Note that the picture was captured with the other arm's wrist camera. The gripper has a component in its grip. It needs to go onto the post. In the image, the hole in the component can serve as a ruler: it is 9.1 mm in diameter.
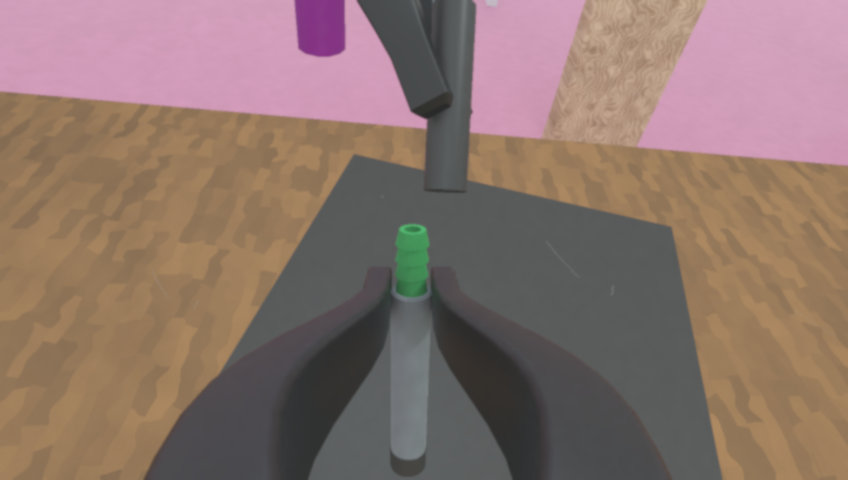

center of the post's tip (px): (412, 229)
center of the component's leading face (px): (445, 191)
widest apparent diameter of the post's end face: 27 px
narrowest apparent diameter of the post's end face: 10 px
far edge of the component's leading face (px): (444, 192)
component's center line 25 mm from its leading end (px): (449, 104)
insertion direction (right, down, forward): [-0.03, 0.92, 0.39]
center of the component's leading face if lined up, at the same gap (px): (413, 215)
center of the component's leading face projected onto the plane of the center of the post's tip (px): (444, 204)
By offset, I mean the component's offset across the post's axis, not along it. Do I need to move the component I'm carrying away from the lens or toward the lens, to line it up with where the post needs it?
I need to move it toward the lens.
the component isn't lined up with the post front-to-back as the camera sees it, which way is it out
back, away from the camera
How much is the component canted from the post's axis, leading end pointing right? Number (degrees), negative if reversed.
-1
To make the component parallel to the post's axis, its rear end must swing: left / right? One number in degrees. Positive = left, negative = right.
1
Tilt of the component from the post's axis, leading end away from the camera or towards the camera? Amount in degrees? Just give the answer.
20 deg towards
